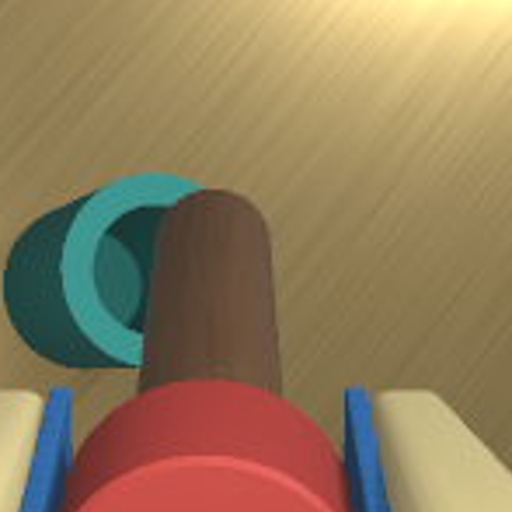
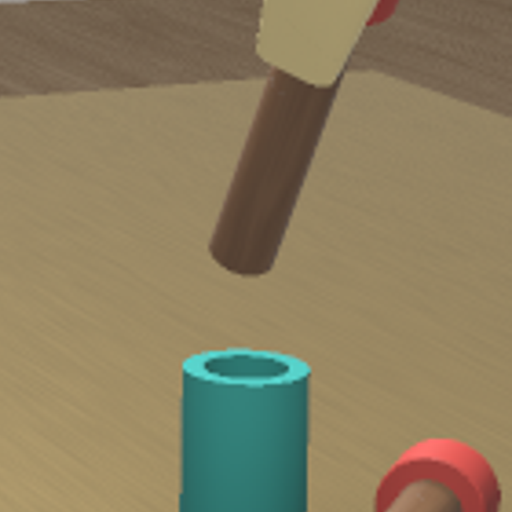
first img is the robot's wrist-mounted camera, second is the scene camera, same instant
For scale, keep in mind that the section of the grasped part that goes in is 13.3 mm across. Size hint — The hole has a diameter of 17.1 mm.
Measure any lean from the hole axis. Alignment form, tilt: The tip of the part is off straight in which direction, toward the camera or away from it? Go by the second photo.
The tip is off straight by 25° away from the camera.
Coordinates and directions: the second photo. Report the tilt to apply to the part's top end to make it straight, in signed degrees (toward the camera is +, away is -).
-25°
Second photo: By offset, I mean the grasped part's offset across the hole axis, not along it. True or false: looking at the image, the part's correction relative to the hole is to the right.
True
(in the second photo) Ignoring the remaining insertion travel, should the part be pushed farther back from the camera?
No.
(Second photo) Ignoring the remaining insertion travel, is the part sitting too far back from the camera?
Yes.
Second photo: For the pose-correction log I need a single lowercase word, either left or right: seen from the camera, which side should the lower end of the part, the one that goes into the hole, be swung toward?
right
